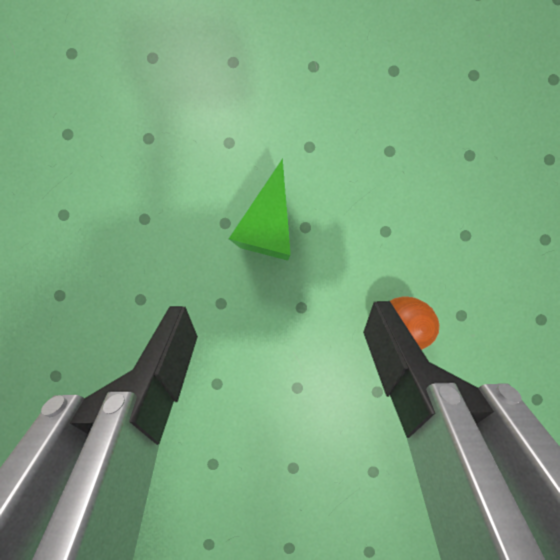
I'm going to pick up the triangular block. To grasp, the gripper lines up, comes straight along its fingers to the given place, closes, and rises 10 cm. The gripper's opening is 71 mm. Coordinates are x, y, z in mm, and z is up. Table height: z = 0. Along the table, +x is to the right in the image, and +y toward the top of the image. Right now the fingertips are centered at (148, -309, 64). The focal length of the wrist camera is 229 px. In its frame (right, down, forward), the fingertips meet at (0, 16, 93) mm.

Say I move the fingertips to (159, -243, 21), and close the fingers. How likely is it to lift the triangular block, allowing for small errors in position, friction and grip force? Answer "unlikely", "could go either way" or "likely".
could go either way

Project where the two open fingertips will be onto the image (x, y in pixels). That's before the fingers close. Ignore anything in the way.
(239, 197) and (359, 195)
